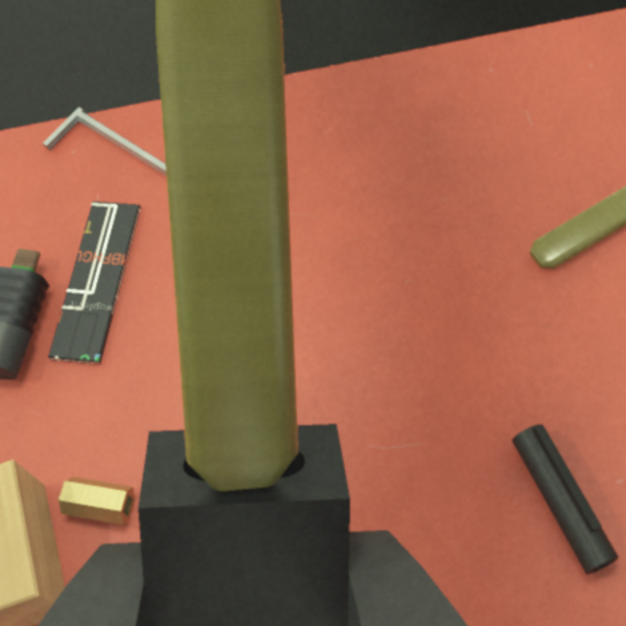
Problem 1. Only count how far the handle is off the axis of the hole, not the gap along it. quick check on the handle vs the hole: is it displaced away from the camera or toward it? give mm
toward the camera, 5.9 mm
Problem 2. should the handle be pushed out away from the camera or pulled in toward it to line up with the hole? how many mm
pushed out away from the camera, 5.9 mm
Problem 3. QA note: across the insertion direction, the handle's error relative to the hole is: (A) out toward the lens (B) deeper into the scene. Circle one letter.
A
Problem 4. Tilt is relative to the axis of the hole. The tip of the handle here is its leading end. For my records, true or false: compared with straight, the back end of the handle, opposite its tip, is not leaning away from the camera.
False
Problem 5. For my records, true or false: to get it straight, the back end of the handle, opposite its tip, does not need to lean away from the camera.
True
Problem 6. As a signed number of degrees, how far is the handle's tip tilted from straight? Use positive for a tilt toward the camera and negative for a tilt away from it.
+5.4°
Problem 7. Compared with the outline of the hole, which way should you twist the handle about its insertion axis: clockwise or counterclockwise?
Twist it clockwise.
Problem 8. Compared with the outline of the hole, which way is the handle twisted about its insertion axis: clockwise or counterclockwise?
It's twisted counterclockwise.
